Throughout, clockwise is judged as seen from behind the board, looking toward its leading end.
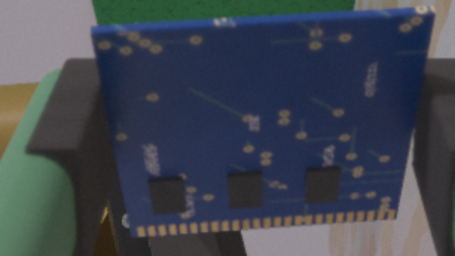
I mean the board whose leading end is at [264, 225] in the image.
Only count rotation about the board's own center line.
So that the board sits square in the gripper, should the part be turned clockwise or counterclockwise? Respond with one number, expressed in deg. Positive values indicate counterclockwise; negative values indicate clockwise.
-4
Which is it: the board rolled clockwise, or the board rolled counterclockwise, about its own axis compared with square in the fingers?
Counterclockwise
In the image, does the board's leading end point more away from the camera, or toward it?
Away
